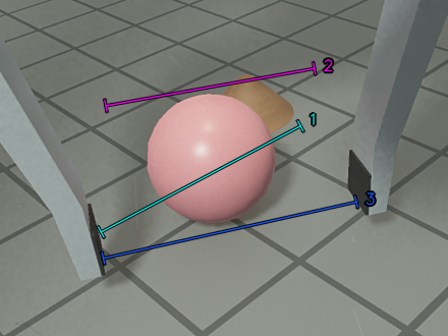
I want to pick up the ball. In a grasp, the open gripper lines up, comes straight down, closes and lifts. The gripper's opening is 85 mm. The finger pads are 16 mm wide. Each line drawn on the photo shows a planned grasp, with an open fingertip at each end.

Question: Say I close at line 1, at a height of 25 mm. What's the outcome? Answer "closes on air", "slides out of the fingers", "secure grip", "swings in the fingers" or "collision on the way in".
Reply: secure grip
